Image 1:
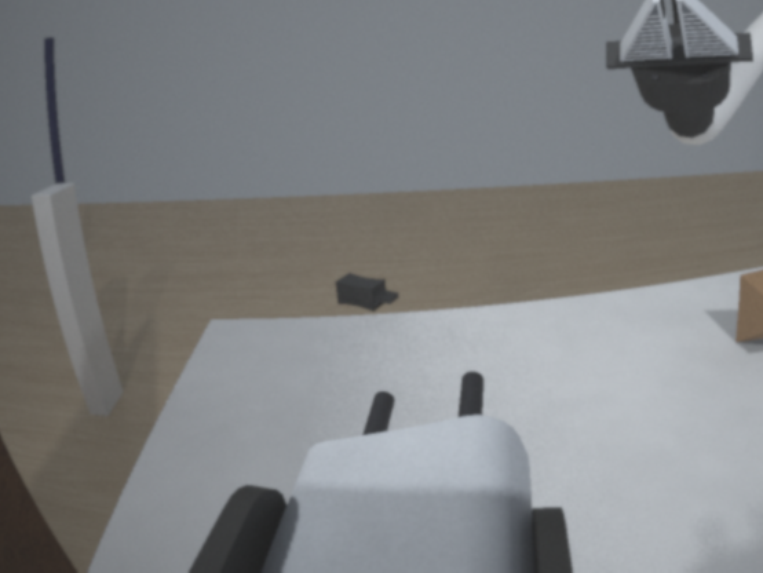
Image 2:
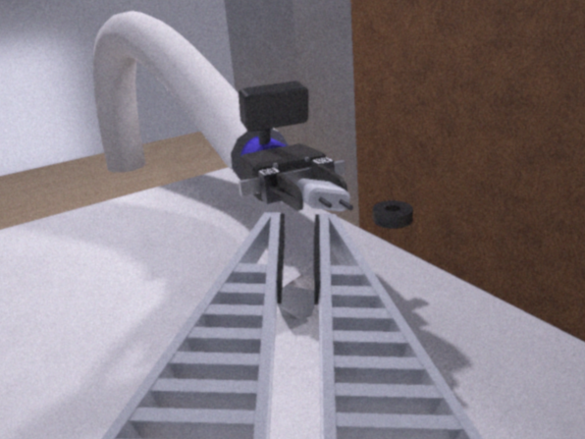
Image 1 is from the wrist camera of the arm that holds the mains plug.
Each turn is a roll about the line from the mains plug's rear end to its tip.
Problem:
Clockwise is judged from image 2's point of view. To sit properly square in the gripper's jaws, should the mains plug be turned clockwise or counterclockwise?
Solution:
Counterclockwise

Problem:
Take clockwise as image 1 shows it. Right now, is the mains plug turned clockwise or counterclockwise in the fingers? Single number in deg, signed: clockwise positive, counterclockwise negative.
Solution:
-18.3

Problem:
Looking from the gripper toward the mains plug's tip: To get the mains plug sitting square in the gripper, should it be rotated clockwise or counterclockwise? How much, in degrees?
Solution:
Clockwise, 18.3°

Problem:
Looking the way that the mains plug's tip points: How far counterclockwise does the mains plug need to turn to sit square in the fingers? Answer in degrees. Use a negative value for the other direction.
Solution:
-18.3

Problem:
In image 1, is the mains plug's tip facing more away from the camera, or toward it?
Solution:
Away

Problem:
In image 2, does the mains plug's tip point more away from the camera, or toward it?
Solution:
Toward
